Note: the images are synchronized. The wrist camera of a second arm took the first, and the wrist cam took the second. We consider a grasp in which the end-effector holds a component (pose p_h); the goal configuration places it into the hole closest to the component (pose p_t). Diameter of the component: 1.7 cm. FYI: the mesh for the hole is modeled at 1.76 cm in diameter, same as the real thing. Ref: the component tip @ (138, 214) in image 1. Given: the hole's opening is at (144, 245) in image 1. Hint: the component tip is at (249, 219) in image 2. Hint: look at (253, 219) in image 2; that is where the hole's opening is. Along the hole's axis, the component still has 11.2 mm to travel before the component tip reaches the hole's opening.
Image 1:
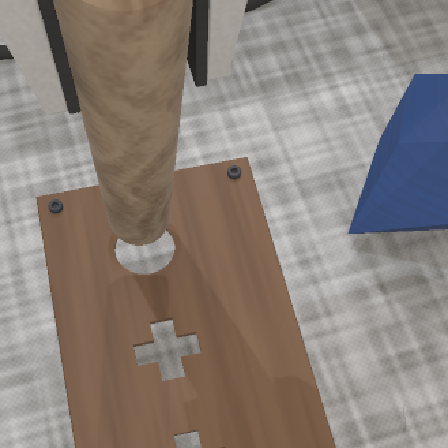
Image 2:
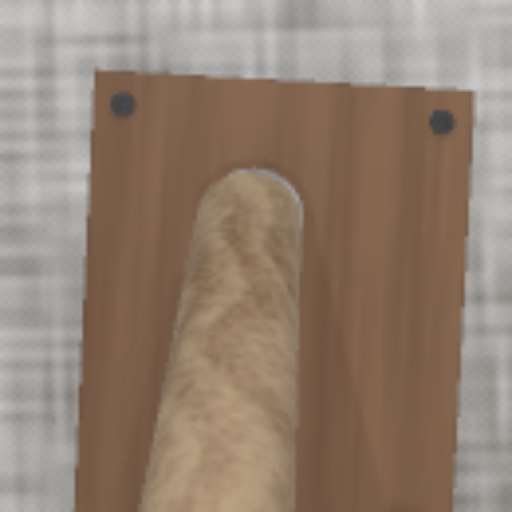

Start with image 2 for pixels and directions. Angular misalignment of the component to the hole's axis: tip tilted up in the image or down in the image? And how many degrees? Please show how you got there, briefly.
Tip at (249, 219)
50 mm back along its center line: (225, 440)
If it were straight, that would be at (223, 315)
The difference has a component of 132.8 px down in the image
At about 8.36 px/mm, that's 132.8 / 8.36 = 15.9 mm
Its rear end leans asin(15.9 / 50) = 19° that way, so its tip points up in the image
=> 19° up
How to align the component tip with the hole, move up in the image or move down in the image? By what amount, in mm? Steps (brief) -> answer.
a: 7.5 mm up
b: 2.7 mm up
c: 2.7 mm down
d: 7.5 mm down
Tip at (249, 219), hole at (253, 219)
Gap along the axis ≈ 11.2 mm
Pushed straight in, it lands at (253, 204)
Its miss has a component of 15.4 px up in the image
Scale that way ≈ 5.77 px/mm
Offset = 15.4 / 5.77 = 2.7 mm
=> c
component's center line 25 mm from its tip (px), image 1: (136, 178)
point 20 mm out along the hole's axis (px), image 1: (137, 201)
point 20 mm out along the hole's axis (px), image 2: (245, 249)
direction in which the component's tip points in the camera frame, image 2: [0.05, -0.34, 0.94]
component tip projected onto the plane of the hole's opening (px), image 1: (142, 238)
